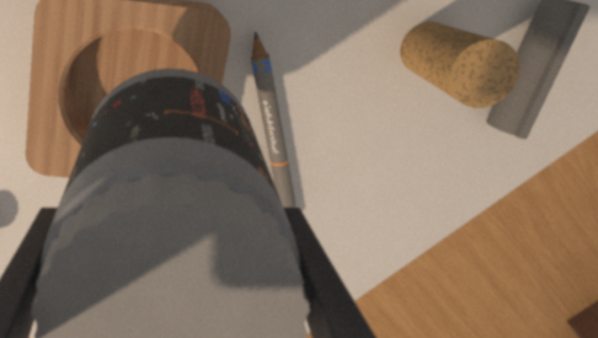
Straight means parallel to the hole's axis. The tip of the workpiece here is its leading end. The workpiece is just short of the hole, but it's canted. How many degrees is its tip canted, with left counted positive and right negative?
-4°
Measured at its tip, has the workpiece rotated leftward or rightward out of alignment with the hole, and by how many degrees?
Rightward, 4°
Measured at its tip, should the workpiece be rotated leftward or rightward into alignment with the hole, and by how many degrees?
Leftward, 4°
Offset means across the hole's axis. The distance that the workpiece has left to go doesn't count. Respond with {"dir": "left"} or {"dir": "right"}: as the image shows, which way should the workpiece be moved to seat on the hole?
{"dir": "left"}
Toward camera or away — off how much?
4 mm away from the camera.
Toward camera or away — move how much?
4 mm toward the camera.
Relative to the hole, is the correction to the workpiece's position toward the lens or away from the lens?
Toward the lens
